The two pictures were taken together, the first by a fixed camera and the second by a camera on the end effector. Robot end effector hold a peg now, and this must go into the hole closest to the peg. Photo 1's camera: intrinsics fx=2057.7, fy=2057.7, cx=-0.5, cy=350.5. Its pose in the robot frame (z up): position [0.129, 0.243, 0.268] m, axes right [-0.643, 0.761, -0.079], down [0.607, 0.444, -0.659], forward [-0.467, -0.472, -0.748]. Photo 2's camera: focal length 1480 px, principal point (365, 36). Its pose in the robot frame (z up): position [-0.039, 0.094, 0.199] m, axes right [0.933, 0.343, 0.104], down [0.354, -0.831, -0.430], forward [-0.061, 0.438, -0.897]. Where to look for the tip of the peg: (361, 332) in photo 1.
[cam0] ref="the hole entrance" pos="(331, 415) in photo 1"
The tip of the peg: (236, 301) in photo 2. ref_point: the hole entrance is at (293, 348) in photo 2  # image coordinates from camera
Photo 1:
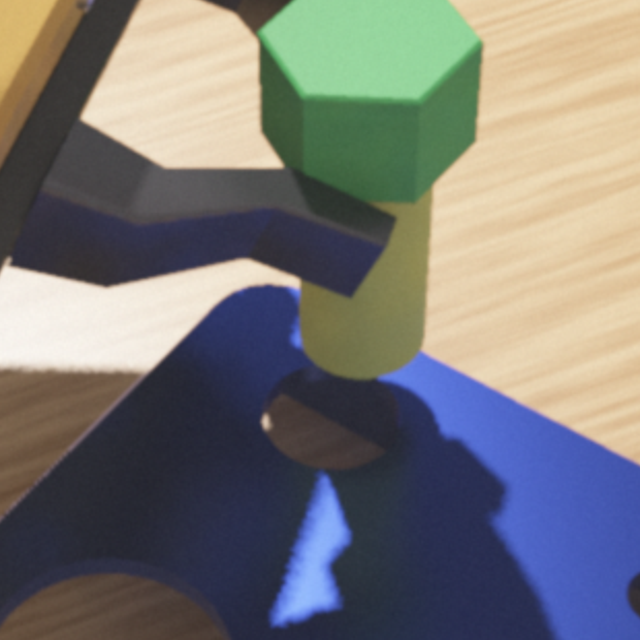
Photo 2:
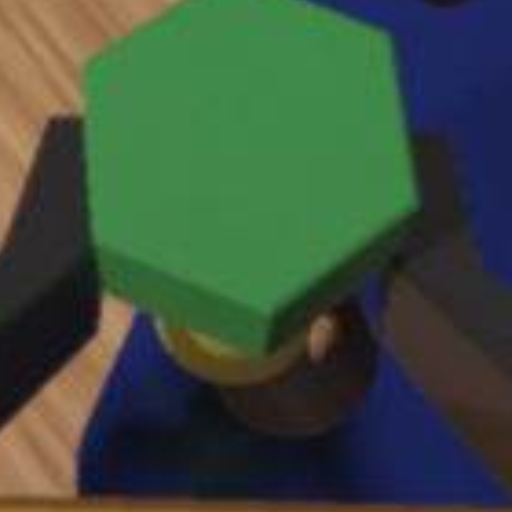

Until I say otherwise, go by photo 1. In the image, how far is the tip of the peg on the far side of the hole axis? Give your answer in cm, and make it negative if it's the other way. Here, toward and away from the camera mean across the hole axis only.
0.7

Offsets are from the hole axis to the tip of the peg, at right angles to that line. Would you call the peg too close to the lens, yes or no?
No

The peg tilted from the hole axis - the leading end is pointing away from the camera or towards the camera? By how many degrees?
Towards, 1°
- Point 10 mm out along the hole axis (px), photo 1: (334, 372)
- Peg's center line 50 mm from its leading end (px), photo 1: (368, 76)
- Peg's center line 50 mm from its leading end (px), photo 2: (246, 160)
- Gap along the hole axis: 1.2 cm
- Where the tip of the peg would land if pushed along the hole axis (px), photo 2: (233, 328)
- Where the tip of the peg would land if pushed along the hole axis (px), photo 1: (357, 383)

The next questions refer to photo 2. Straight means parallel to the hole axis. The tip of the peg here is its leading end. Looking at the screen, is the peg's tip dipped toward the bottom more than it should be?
No
